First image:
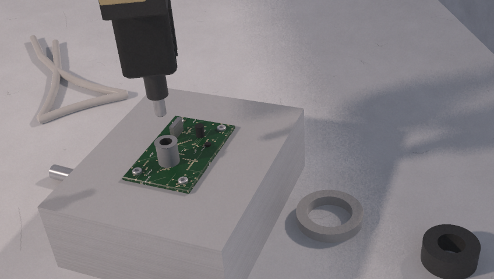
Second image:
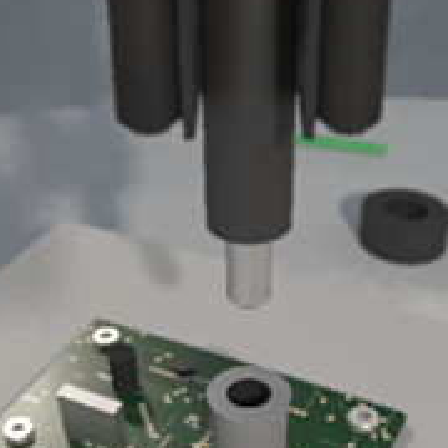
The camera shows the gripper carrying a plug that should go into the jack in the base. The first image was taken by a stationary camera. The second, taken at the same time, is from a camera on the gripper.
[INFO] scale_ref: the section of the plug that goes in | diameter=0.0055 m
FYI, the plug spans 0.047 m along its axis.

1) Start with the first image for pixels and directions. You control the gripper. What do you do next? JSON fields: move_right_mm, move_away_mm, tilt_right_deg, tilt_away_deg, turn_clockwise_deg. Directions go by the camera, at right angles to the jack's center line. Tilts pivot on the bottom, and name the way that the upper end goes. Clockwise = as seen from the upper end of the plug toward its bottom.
{"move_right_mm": 0.0, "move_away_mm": 0.0, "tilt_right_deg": 0, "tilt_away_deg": 0, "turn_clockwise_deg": 0}
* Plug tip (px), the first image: (161, 114)
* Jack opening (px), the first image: (165, 141)
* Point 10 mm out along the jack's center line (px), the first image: (162, 124)
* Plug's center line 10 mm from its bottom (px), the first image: (157, 96)
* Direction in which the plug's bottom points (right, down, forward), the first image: [0.07, 0.81, 0.58]
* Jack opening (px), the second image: (248, 393)
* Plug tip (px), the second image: (248, 299)
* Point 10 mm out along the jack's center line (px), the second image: (248, 334)
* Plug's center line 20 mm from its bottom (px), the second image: (248, 153)
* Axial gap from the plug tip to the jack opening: 16 mm
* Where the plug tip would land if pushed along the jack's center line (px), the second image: (248, 393)
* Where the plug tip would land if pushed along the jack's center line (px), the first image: (165, 141)

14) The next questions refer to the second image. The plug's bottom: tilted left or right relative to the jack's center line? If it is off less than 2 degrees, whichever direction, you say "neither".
neither
